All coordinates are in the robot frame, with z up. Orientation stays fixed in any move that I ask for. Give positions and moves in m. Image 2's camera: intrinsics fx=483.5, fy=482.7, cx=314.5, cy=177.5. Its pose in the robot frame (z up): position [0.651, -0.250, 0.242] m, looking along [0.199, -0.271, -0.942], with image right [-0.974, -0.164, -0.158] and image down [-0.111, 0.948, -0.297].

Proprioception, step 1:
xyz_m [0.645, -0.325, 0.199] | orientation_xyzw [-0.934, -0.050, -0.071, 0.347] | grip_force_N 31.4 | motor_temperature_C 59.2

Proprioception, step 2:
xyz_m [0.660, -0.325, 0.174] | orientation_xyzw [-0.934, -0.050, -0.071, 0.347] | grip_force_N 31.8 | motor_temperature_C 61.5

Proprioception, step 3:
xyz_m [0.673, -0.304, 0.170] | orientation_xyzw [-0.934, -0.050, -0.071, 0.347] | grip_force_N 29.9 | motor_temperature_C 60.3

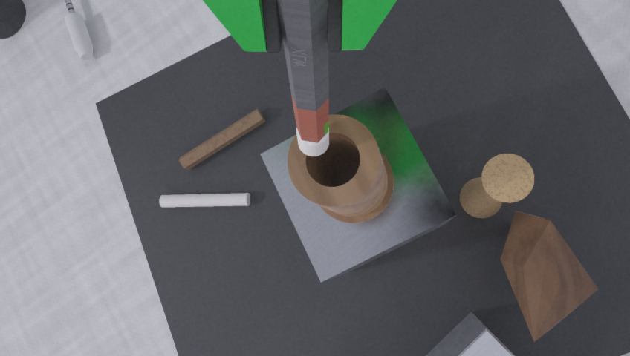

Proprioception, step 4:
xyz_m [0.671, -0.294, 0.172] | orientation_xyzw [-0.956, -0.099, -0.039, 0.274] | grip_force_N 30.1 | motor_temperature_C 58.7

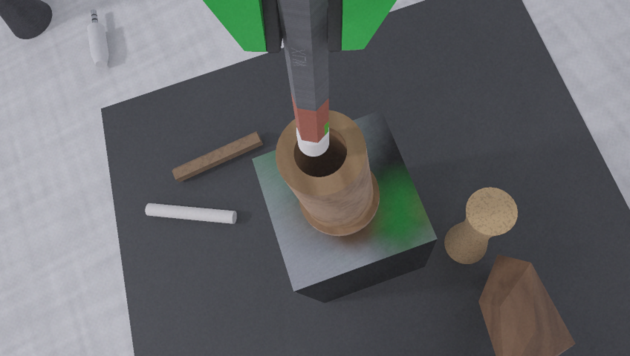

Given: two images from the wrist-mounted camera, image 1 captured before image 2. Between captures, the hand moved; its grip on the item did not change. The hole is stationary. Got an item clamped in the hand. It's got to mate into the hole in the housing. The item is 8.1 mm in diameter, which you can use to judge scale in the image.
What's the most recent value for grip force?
30.1 N
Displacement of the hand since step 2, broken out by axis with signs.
[0.011, 0.031, -0.002]
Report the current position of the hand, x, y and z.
[0.671, -0.294, 0.172]
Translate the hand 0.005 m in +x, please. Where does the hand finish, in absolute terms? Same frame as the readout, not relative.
[0.676, -0.294, 0.172]
